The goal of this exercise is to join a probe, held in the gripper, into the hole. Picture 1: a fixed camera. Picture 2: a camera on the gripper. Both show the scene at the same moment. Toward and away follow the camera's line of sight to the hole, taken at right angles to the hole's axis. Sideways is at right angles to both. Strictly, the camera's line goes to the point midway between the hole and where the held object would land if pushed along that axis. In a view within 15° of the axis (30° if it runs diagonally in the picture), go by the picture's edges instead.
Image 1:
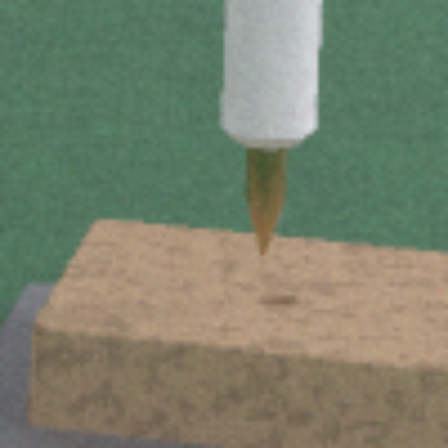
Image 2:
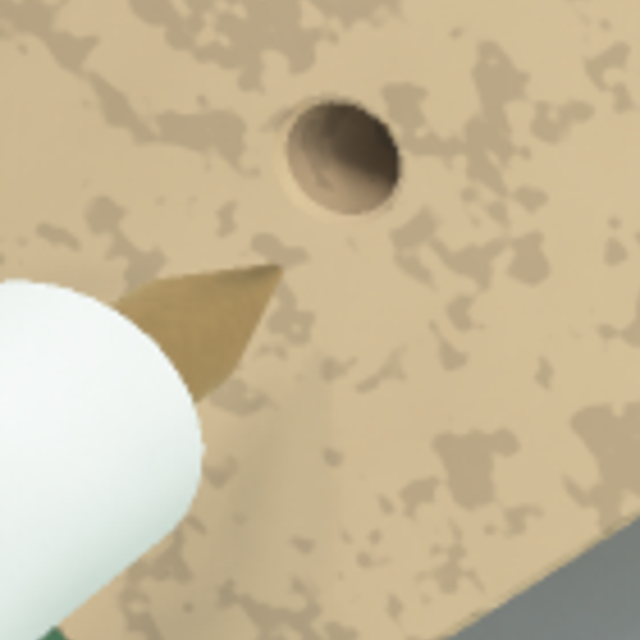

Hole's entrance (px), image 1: (275, 299)
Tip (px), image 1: (263, 253)
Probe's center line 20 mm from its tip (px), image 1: (268, 120)
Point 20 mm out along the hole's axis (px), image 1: (286, 166)
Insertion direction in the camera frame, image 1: [-0.04, 0.90, 0.42]
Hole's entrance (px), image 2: (338, 160)
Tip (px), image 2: (274, 271)
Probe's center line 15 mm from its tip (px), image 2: (106, 386)
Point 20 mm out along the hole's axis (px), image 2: (121, 265)
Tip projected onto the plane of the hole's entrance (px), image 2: (348, 230)
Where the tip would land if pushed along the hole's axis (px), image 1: (258, 304)
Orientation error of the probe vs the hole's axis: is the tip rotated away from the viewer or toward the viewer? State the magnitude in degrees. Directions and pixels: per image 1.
3° away
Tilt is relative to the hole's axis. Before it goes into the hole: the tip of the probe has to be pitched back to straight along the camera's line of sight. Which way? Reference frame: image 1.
Toward the lens
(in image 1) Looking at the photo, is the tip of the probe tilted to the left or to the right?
To the right.
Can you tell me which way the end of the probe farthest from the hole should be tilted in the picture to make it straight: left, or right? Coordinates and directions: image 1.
Right
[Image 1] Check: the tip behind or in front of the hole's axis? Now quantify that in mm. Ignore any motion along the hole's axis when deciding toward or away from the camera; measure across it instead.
3.1 mm in front
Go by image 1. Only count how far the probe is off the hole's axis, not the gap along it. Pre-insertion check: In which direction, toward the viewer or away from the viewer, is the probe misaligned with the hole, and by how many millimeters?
Toward the viewer, 3.1 mm
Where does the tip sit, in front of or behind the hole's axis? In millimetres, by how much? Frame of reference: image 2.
1.7 mm behind
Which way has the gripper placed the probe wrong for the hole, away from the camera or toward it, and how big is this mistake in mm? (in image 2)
Away from the camera, 1.7 mm.
